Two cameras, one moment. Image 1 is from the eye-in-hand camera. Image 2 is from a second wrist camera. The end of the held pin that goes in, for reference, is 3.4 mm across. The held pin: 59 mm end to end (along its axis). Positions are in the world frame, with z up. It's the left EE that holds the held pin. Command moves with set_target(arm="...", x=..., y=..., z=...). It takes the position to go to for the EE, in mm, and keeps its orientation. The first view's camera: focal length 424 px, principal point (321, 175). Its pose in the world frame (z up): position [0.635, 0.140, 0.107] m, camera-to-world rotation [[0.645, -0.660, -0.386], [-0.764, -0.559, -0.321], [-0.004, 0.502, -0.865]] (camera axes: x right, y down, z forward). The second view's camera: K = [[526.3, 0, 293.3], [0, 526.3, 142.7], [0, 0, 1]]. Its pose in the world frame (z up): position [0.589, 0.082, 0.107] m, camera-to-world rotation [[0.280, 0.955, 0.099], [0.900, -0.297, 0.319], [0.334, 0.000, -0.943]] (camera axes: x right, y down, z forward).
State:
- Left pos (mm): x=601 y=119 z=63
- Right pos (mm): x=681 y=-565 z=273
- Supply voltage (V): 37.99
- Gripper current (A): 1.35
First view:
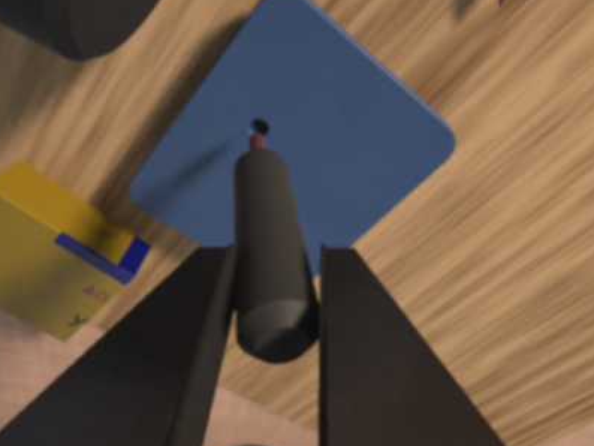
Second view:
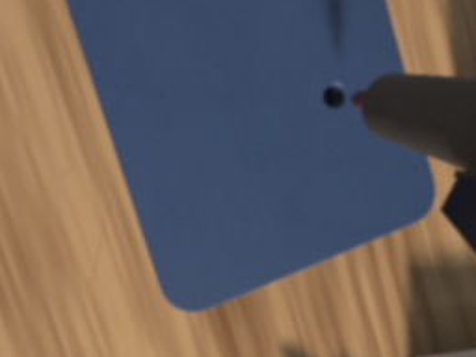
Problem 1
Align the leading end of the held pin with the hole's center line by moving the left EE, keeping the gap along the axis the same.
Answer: set_target(arm="left", x=600, y=118, z=63)
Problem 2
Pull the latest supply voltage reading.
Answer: 37.99 V
